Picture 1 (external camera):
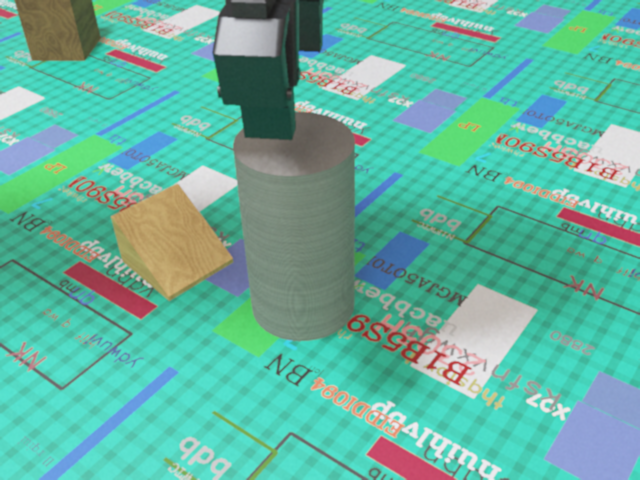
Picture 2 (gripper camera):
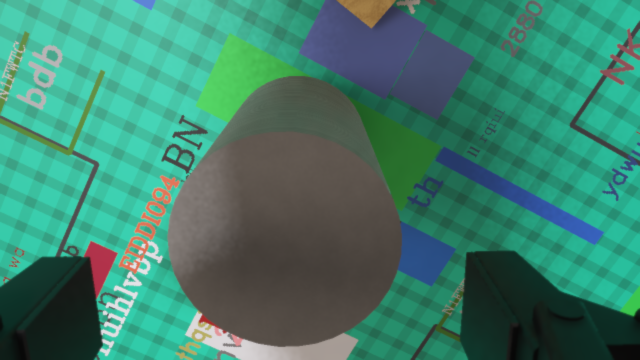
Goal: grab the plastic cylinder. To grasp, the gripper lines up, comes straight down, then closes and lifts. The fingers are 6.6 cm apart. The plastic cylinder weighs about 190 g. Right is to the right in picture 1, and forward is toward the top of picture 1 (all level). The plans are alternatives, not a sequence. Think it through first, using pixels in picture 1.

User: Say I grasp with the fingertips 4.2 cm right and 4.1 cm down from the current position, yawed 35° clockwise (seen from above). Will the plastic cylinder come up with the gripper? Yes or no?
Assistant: Open fingertips: (337, 199) and (431, 137)
Their height above the table: 8.3 cm
Way in: a finger hits the plastic cylinder at (328, 169).
Answer: No

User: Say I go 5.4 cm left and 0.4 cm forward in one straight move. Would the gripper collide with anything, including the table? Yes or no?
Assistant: Path of the gripper's tip: (287, 86) to (160, 84)
Height above the table: 12.4 cm to 12.4 cm
Nothing is in the way.
Answer: No

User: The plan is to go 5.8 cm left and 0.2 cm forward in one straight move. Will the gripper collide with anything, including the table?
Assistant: Path of the gripper's tip: (287, 86) to (148, 87)
Height above the table: 12.4 cm to 12.4 cm
Nothing is in the way.
Answer: No

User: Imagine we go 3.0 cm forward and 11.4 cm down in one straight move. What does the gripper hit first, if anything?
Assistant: Path of the gripper's tip: (287, 86) to (301, 251)
Height above the table: 12.4 cm to 1.0 cm
After 2.8 cm, a finger hits the plastic cylinder at (288, 175).
Answer: The plastic cylinder

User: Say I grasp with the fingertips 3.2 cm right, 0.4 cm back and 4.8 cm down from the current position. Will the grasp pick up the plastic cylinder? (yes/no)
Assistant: Open fingertips: (356, 231) and (370, 146)
Their height above the table: 7.6 cm
Way in: clear.
The fingers overlap it by 2.2 cm from their tips.
They meet a corner or a slope.
That's too steep for friction to hold.
Answer: no

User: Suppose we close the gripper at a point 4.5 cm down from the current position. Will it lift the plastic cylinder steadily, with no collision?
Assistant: Open fingertips: (279, 221) and (304, 138)
Their height above the table: 7.9 cm
Way in: clear.
The fingers overlap it by 1.9 cm from their tips.
Width at the pads: 5.2 cm
Once gripped, the pads press on it head-on.
Weight: about 190 g
Center of mass: (298, 229), 0.2 cm horizontally from the middle of where it's gripped
The pads can hold that.
Answer: Yes.

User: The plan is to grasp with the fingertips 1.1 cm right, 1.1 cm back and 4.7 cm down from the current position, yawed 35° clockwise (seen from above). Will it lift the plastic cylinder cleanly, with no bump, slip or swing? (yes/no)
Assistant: Open fingertips: (264, 227) and (366, 161)
Their height above the table: 7.7 cm
Way in: clear.
The fingers overlap it by 2.1 cm from their tips.
Width at the pads: 5.1 cm
Once gripped, the pads press on it about 15° from head-on.
Weight: about 190 g
Center of mass: (298, 229), 1.4 cm horizontally from the middle of where it's gripped
The pads can hold that.
Answer: yes

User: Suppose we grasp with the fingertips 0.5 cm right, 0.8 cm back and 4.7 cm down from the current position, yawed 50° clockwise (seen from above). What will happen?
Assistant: Open fingertips: (237, 216) and (364, 168)
Their height above the table: 7.6 cm
Way in: clear.
The fingers overlap it by 2.1 cm from their tips.
Width at the pads: 5.2 cm
Once gripped, the pads press on it head-on.
Weight: about 190 g
Center of mass: (298, 229), 0.8 cm horizontally from the middle of where it's gripped
The pads can hold that.
Answer: It's held firmly, and lifts cleanly.
